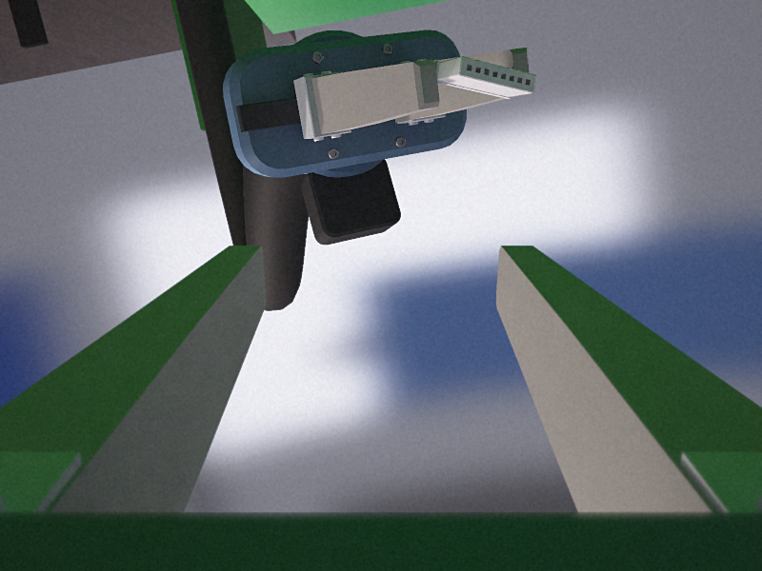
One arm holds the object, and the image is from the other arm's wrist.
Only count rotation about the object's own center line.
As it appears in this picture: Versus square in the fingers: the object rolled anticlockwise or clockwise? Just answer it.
clockwise
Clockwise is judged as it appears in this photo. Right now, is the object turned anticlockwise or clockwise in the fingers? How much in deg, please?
clockwise, 18°
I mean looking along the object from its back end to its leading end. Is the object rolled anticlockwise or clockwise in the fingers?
anticlockwise
